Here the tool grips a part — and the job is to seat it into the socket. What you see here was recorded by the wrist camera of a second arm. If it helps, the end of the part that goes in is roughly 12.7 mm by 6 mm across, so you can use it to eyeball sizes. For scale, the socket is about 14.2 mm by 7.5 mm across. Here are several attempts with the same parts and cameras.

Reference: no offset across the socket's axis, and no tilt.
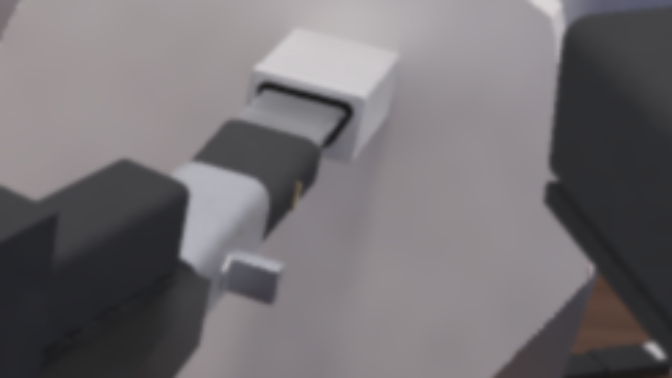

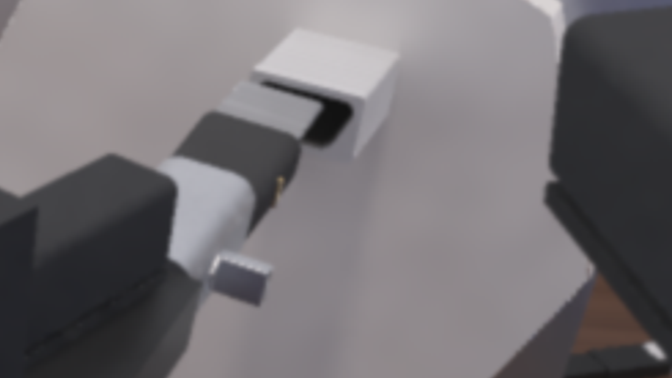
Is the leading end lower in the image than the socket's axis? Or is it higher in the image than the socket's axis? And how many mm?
Higher, 2.0 mm
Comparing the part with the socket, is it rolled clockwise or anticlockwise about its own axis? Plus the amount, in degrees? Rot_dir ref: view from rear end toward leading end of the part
Clockwise, 3°
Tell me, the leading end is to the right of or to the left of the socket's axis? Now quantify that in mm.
Left, 2.7 mm
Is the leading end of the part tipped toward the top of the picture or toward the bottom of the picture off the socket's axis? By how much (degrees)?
0°
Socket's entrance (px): [301, 116]
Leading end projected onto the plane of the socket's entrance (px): [285, 101]

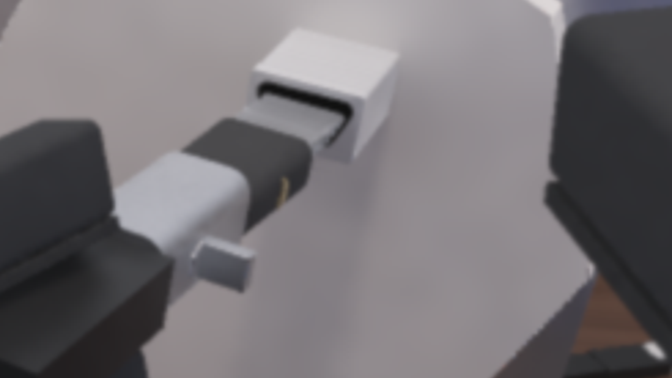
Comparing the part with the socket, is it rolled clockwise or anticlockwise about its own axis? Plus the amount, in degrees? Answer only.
Anticlockwise, 1°
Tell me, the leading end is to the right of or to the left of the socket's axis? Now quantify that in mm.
Right, 0.7 mm
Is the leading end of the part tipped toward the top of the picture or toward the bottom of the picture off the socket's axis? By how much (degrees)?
Down, 3°
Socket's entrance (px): [301, 116]
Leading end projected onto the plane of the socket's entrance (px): [306, 117]

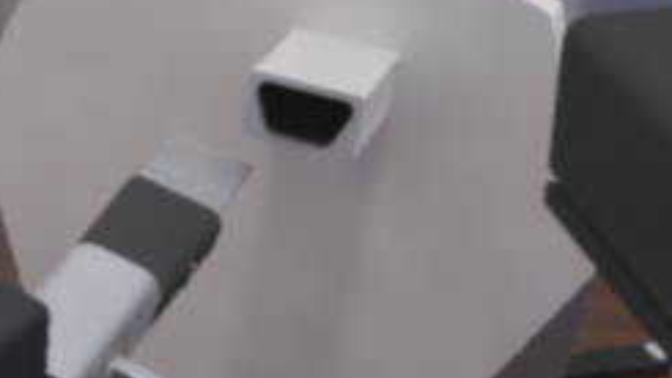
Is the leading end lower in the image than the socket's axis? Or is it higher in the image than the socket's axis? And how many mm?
Lower, 4.7 mm
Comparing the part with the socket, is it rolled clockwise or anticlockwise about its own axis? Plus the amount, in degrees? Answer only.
Clockwise, 11°
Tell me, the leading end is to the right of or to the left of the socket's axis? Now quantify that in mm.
Left, 9.4 mm
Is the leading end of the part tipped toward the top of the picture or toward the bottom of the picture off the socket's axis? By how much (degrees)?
Up, 6°
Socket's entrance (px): [301, 116]
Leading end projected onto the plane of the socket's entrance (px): [238, 134]

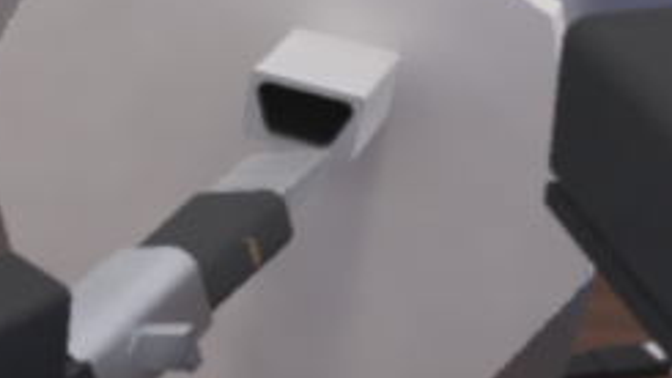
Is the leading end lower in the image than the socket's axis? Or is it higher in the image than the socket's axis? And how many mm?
Lower, 0.5 mm
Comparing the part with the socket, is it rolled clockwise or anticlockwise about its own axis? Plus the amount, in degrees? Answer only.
Anticlockwise, 24°
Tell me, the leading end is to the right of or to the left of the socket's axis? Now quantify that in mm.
Right, 4.6 mm
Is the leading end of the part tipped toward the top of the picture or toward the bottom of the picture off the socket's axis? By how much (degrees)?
Up, 5°
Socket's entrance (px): [301, 116]
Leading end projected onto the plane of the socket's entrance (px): [331, 125]

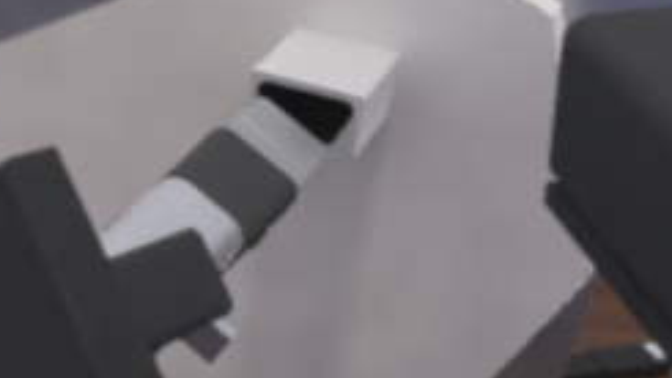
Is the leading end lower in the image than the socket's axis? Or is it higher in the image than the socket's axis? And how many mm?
Higher, 0.1 mm
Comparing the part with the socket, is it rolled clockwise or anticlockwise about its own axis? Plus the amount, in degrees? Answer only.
Clockwise, 25°
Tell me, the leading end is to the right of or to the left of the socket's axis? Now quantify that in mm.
Right, 0.2 mm
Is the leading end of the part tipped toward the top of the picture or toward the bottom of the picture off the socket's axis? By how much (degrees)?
0°
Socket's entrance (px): [301, 116]
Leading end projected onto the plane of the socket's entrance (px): [302, 116]
